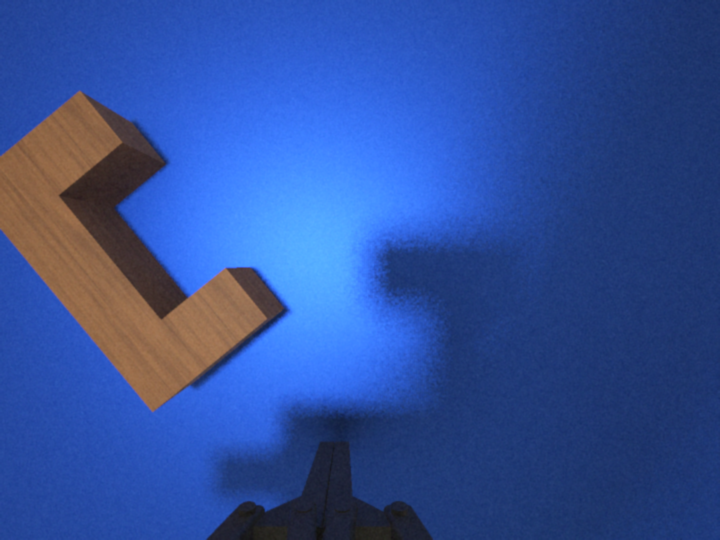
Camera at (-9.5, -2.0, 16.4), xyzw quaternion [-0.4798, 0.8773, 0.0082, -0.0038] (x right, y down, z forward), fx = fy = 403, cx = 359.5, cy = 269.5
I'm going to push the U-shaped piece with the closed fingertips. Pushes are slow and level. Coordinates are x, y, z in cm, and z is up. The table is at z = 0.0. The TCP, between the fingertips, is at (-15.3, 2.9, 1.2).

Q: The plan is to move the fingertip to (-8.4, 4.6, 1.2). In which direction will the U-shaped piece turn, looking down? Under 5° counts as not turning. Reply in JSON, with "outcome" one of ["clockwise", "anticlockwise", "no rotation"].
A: {"outcome": "no rotation"}

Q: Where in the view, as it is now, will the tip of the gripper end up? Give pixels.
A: (198, 330)
